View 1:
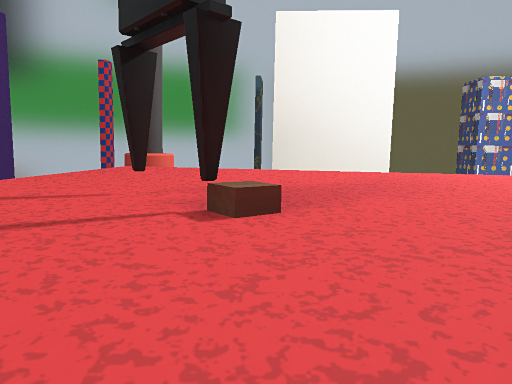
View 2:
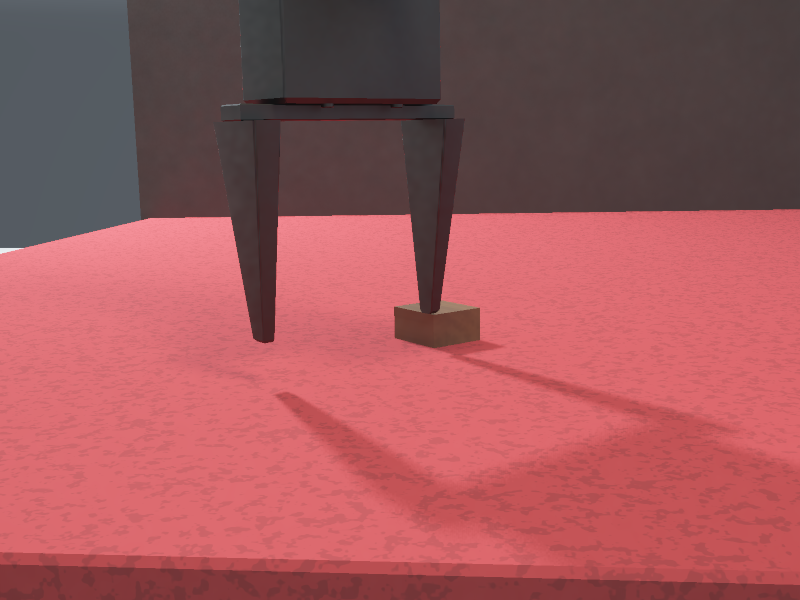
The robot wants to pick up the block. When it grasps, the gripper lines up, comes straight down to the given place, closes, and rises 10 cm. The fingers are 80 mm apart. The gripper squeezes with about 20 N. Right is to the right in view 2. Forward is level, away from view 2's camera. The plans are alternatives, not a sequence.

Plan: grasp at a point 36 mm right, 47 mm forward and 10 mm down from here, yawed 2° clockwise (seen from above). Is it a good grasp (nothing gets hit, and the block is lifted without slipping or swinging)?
Yes.

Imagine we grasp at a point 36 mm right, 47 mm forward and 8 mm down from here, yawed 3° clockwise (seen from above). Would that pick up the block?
Yes.

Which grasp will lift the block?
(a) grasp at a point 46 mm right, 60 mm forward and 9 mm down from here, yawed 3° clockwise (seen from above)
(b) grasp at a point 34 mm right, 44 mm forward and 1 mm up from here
(a)

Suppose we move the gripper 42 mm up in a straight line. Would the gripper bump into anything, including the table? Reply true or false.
false

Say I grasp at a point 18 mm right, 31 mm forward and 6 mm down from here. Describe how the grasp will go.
It's held firmly, and lifts cleanly.

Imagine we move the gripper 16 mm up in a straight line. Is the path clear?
Yes.

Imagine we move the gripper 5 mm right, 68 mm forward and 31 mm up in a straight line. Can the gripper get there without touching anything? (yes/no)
yes

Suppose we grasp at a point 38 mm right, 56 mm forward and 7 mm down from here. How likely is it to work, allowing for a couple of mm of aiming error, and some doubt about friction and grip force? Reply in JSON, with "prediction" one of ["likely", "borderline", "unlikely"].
{"prediction": "likely"}

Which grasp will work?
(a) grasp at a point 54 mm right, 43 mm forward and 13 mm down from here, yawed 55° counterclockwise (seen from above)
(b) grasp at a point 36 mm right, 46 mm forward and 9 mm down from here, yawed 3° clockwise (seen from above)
(b)
